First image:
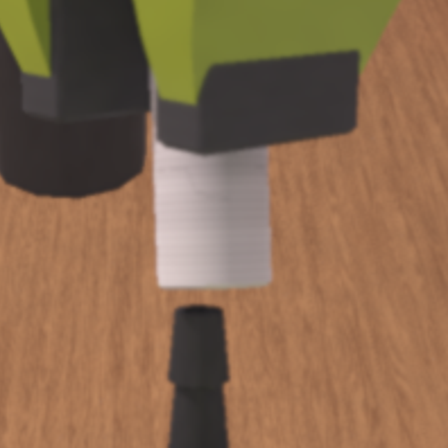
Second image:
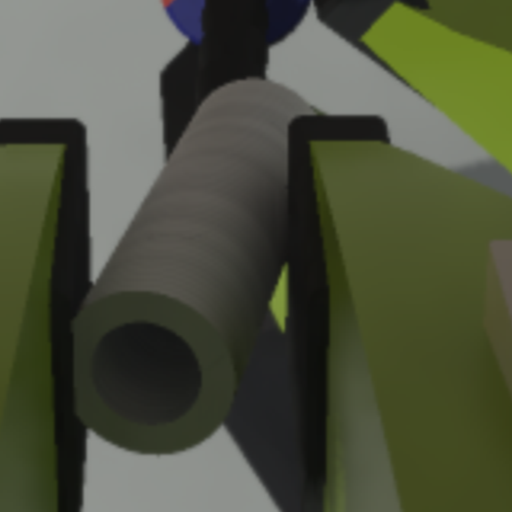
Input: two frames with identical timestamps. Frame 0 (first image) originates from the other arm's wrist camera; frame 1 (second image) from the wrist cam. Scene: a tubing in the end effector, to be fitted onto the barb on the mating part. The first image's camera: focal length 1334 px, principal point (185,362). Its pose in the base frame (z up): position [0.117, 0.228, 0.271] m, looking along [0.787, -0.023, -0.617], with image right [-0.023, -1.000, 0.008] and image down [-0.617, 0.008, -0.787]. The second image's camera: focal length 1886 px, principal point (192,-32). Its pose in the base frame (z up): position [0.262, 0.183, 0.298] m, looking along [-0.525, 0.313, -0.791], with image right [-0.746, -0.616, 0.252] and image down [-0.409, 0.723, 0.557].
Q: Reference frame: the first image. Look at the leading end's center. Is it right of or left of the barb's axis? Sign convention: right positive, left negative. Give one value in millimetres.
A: 1
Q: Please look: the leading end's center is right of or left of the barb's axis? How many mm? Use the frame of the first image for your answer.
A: Right, 1 mm
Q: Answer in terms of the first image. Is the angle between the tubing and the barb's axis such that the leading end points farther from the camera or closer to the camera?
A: Closer
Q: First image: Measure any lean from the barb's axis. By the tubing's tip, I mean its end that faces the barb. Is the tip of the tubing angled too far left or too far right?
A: Too far right
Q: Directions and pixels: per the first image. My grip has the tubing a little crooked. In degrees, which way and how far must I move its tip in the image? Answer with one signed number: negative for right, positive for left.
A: 2°
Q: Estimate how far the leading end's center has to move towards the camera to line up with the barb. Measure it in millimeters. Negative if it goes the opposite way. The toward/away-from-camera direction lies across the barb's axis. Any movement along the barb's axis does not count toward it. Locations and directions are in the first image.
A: -1
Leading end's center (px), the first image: (214,286)
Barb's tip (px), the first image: (198,310)
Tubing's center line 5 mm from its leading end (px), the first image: (212,217)
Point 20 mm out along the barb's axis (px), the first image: (199,32)
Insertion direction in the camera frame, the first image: [0.00, 0.96, 0.29]
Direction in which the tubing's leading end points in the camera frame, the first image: [0.03, 0.99, 0.10]
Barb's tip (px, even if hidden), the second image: (231,127)
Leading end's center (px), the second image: (258,142)
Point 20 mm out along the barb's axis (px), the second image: (224,304)
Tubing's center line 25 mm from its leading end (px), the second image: (166,331)
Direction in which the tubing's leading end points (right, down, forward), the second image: [0.21, -0.27, 0.94]
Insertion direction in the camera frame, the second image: [0.04, -0.37, 0.93]
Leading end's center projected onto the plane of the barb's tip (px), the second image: (258,126)
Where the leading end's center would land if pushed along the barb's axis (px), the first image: (214,314)
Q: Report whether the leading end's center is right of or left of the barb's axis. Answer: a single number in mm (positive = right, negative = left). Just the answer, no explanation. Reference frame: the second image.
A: 2
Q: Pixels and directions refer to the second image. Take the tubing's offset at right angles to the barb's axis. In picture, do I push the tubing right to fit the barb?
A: No
